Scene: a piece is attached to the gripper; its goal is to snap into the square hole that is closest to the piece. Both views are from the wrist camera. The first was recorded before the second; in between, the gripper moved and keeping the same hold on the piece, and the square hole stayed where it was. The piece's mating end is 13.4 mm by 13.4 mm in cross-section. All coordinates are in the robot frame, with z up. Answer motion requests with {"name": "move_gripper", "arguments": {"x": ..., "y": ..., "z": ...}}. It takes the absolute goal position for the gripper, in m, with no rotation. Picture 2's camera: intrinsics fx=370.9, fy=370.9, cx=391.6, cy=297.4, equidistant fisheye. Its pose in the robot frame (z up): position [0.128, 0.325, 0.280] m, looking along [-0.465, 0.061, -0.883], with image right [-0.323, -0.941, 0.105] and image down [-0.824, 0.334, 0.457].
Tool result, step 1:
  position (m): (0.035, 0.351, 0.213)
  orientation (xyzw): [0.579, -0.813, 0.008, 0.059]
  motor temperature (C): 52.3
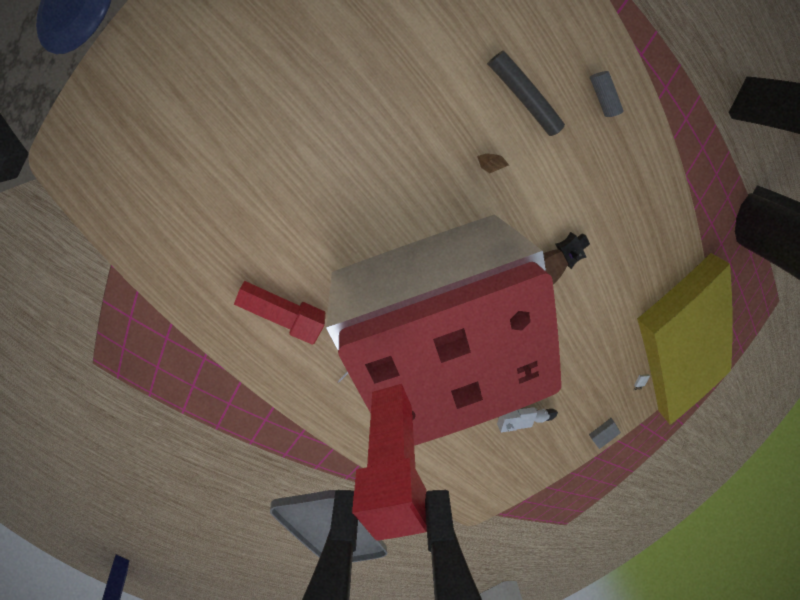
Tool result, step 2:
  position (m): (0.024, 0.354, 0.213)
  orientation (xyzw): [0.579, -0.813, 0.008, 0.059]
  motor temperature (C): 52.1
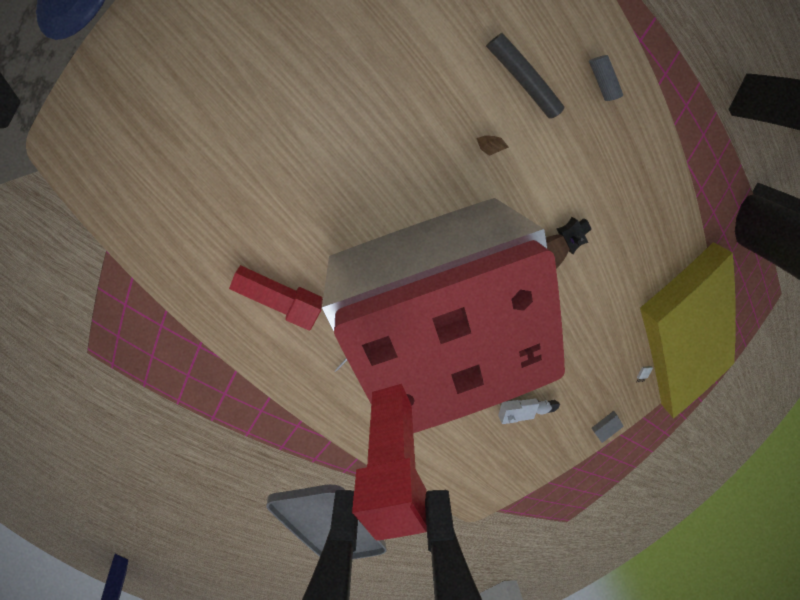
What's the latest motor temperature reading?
52.1 C

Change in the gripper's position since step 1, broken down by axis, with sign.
(-0.011, 0.003, 0.000)
